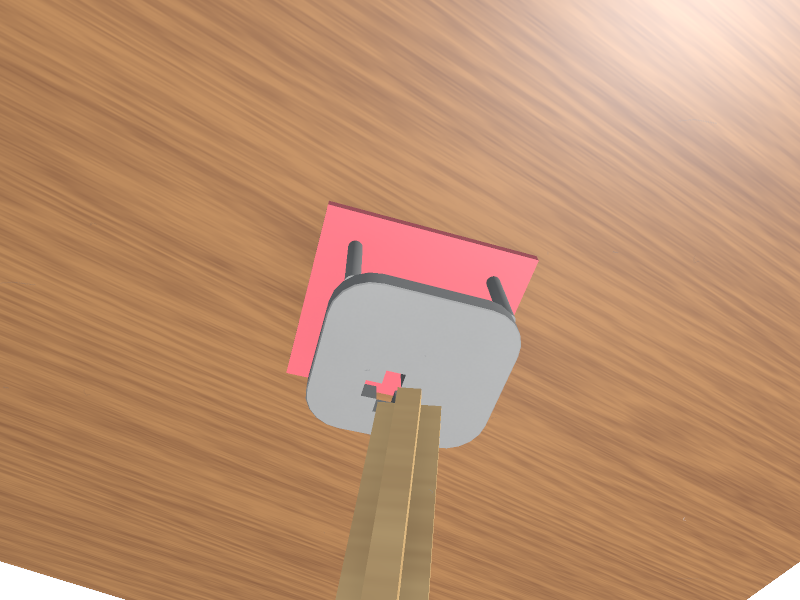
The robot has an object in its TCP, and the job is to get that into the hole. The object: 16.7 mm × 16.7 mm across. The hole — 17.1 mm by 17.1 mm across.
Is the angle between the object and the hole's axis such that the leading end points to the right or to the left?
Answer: right

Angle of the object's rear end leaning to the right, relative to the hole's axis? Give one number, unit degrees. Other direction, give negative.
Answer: -8.1

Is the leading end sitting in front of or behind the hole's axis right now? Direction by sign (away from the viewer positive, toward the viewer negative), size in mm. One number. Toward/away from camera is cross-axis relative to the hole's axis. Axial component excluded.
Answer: -17.3

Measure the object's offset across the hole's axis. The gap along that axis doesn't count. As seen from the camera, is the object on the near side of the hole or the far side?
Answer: near

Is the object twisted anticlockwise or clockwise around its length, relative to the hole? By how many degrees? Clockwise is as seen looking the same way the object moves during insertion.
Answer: 16.5° anticlockwise

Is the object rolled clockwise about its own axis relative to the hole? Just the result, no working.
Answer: no

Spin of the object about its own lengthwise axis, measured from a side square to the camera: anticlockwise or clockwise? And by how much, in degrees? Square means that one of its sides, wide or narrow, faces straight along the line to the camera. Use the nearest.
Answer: 5.6° anticlockwise

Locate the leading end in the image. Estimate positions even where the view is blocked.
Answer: (409, 412)

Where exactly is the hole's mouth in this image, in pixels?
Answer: (388, 393)

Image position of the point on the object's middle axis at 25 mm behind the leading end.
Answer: (399, 486)

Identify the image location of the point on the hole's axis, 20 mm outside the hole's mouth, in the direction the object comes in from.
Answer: (389, 435)

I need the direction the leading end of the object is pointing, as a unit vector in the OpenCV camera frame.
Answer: [0.11, -0.50, 0.86]

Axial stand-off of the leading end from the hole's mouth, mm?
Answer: 30.7 mm

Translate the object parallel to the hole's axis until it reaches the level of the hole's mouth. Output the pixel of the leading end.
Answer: (404, 348)

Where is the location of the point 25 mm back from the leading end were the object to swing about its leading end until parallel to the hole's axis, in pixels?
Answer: (414, 485)
